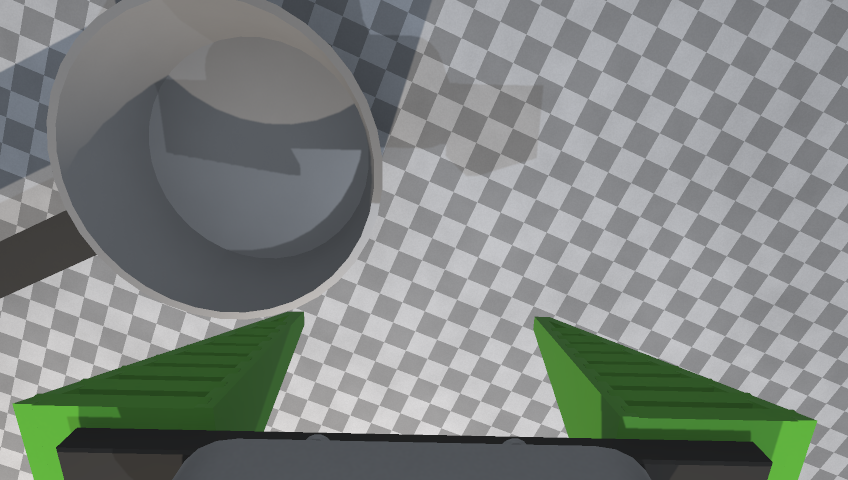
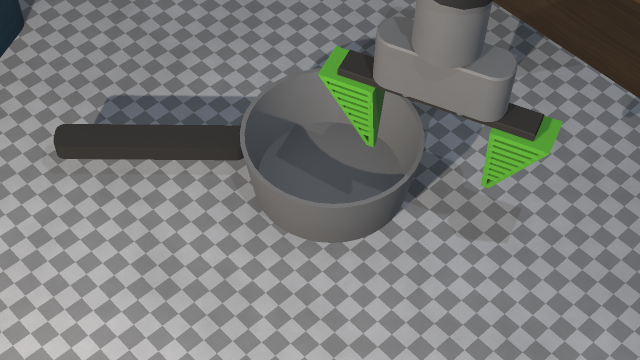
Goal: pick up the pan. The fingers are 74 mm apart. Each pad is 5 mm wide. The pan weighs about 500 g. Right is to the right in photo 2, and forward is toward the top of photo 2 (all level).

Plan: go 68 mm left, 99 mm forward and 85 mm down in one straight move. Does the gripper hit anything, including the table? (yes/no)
yes
